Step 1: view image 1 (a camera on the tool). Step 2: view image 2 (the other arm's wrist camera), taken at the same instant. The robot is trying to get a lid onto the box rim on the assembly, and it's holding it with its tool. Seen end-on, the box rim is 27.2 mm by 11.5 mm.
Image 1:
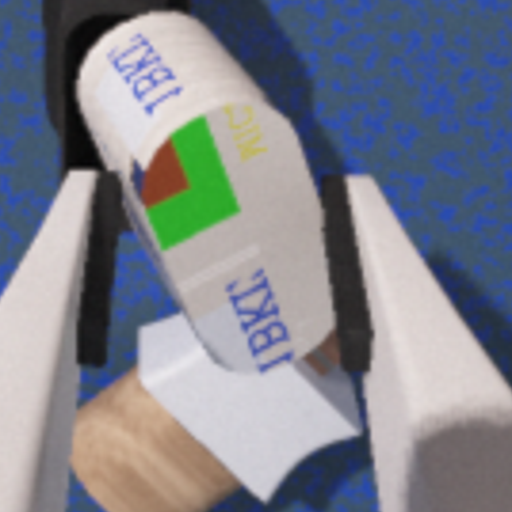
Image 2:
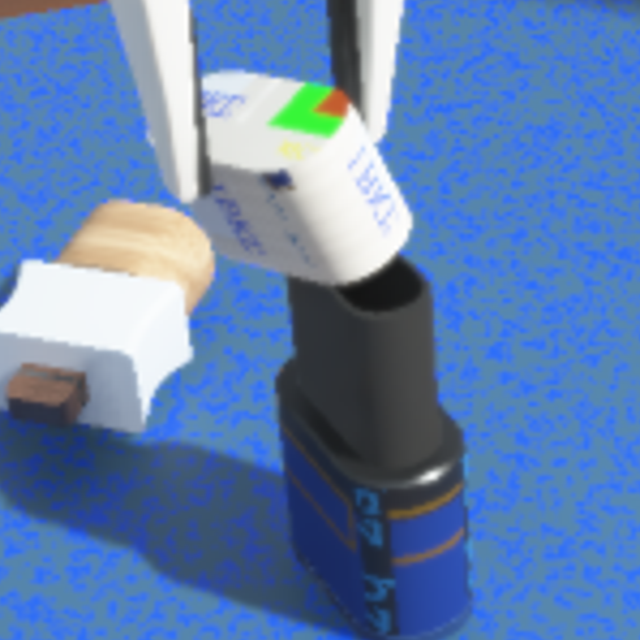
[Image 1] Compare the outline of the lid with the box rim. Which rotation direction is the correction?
Clockwise

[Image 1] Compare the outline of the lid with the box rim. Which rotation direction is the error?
Counterclockwise

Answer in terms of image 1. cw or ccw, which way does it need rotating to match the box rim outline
cw

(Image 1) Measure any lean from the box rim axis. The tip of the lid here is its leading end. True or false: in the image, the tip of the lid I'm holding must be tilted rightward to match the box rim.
True

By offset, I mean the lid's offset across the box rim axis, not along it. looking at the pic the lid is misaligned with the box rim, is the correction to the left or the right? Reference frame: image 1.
to the left

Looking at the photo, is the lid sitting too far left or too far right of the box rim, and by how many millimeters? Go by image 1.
Too far right, 6 mm

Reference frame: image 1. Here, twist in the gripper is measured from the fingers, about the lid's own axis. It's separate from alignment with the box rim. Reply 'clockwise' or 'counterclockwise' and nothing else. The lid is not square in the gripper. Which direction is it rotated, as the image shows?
counterclockwise

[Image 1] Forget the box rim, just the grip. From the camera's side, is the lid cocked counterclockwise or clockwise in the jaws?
counterclockwise

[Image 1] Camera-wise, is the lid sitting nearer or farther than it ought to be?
nearer

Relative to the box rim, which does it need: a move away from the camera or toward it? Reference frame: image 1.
away

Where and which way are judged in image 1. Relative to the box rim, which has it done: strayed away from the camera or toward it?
toward

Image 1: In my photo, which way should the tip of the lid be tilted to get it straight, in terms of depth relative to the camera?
Away from the camera

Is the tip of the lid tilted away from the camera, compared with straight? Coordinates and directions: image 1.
No
